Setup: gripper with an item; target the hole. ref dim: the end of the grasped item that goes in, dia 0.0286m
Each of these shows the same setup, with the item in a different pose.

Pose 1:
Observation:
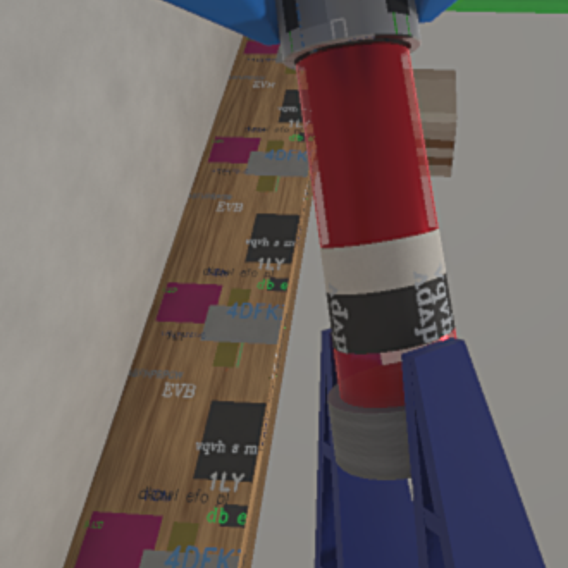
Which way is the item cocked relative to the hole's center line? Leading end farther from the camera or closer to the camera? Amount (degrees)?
0 deg

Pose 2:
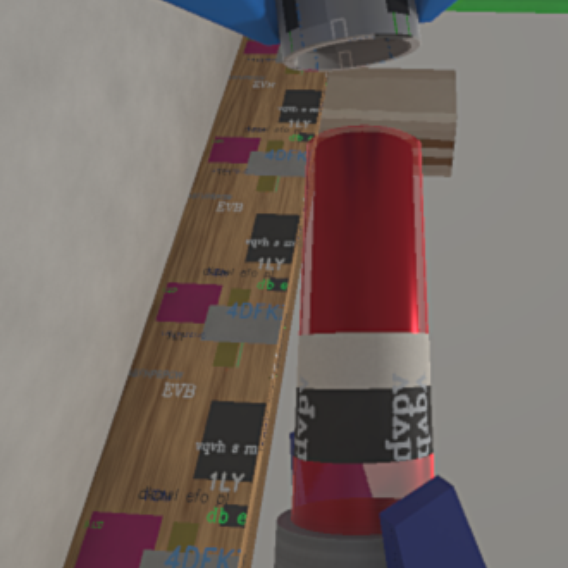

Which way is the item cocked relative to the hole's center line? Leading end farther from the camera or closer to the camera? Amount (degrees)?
Farther, 15 deg

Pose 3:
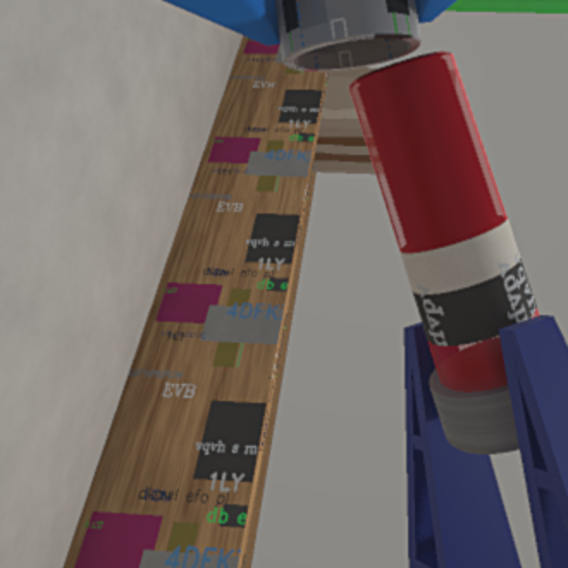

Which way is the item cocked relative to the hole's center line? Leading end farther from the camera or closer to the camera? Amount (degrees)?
Closer, 4 deg

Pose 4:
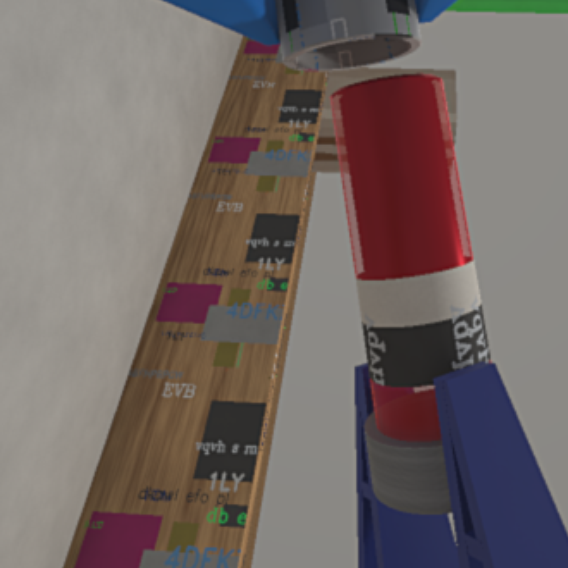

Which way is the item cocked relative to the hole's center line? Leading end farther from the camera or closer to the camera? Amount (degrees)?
0 deg

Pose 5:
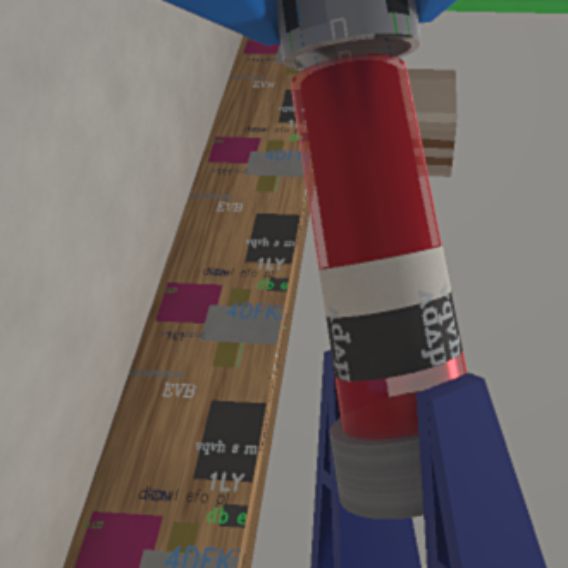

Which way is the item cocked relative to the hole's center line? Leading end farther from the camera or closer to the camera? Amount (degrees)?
Farther, 4 deg

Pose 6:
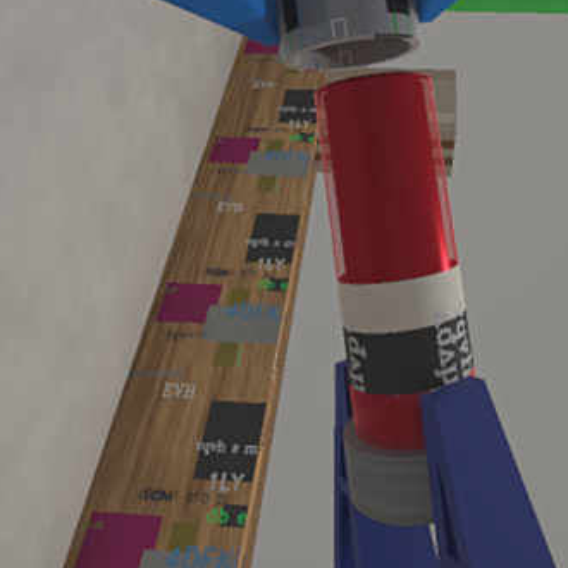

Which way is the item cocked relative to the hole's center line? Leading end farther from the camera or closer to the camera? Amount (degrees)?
Closer, 1 deg

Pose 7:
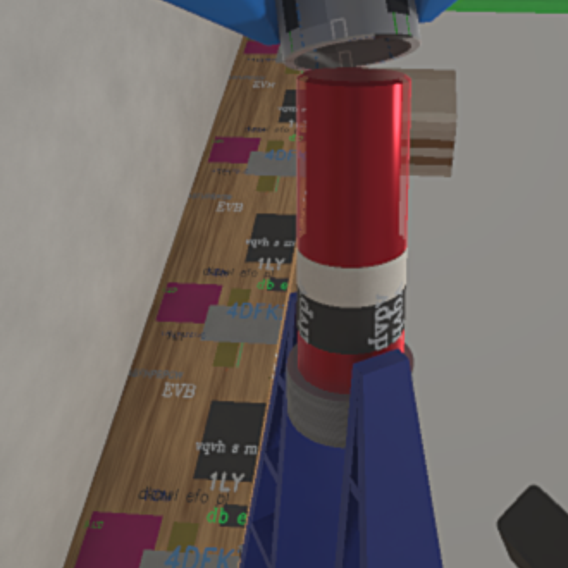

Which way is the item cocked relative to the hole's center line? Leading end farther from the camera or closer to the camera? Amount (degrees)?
Closer, 19 deg

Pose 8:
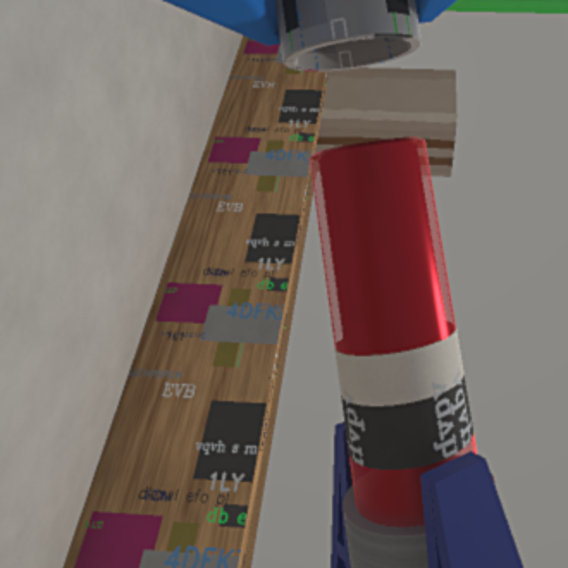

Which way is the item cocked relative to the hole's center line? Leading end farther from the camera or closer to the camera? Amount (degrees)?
0 deg
